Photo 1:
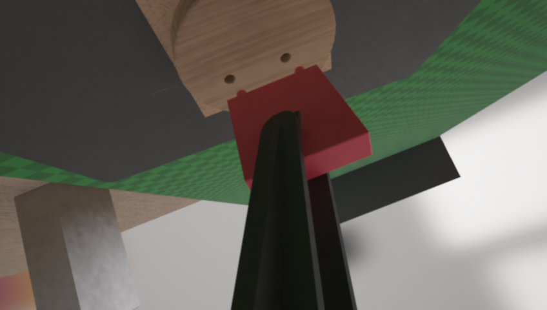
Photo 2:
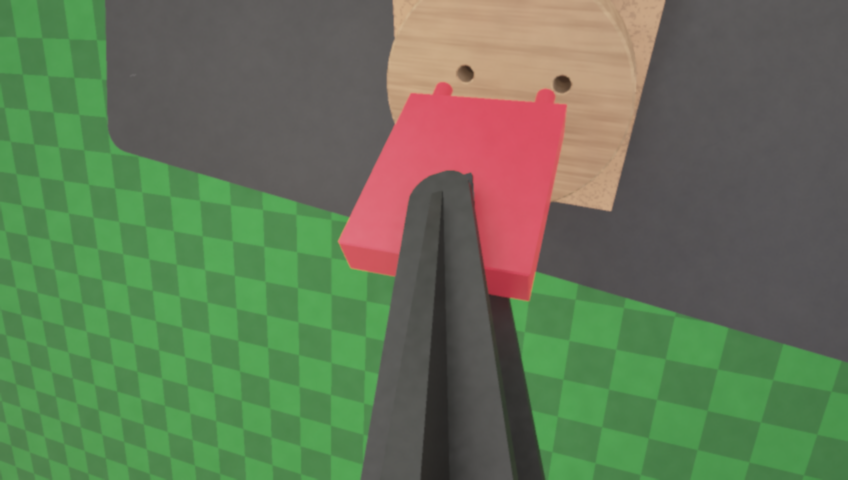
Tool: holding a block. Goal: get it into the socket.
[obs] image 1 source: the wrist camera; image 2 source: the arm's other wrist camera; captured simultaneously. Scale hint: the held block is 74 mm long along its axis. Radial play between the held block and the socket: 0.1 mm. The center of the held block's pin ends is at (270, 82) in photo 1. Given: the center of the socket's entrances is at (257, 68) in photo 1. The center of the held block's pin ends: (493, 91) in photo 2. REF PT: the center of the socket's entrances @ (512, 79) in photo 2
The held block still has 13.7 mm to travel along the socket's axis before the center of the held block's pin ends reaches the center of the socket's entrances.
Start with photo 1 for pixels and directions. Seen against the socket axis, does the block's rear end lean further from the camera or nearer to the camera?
Nearer
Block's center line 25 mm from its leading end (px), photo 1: (280, 104)
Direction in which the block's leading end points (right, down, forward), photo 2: [0.29, -0.79, 0.55]
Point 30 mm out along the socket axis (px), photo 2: (492, 112)
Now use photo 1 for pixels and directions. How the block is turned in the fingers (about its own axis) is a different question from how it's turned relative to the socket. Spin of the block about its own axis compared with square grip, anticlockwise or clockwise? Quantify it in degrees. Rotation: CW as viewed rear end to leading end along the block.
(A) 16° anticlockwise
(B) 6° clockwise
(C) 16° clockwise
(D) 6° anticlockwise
C
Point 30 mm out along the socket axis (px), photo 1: (273, 104)
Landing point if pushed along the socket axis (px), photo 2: (502, 77)
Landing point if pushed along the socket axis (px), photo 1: (263, 66)
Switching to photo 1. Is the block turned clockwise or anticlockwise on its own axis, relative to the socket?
Anticlockwise
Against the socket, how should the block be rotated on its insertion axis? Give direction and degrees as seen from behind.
Clockwise 2°
